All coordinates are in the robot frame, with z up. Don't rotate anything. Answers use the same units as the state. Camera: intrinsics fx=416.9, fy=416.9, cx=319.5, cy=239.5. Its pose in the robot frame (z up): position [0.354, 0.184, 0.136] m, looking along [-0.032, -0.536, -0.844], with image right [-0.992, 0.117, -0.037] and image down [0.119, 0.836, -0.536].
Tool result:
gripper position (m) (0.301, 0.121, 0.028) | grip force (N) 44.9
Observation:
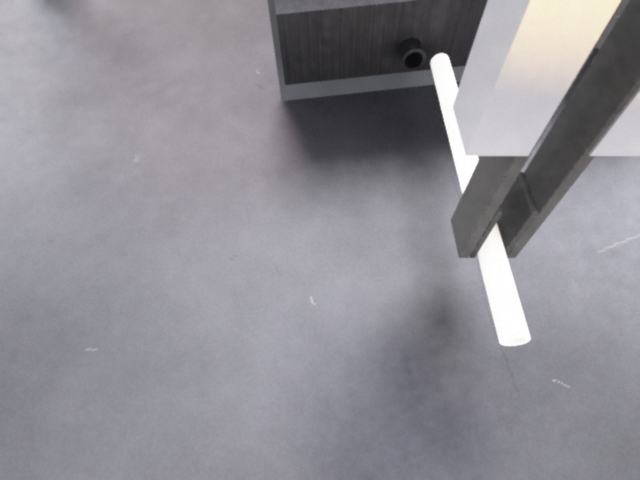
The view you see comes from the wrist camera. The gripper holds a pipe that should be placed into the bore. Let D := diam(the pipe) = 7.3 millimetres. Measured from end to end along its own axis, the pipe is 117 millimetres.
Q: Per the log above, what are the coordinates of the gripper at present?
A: (0.301, 0.121, 0.028)
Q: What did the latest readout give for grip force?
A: 44.9 N
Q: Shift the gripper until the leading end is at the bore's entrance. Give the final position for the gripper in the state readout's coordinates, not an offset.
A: (0.312, 0.120, 0.029)
